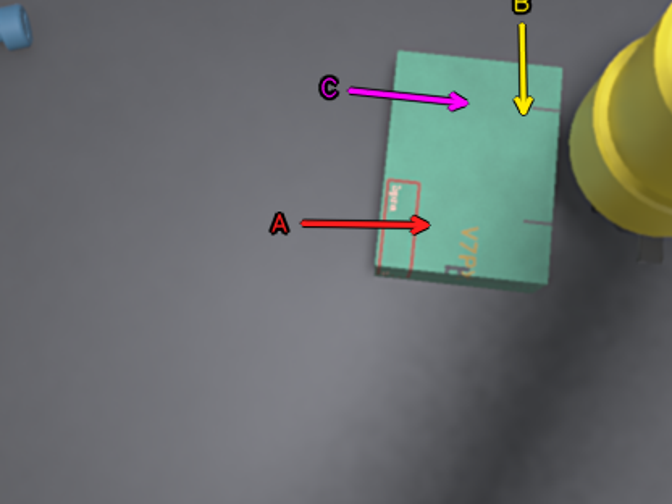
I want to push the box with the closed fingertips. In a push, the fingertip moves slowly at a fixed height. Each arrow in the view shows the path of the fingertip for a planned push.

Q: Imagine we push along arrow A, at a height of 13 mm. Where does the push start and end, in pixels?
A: From (303, 223) to (426, 225)

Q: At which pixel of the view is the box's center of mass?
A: (466, 174)

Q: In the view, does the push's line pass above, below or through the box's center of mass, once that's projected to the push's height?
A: Below it

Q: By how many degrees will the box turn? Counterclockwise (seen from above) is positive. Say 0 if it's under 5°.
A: 9
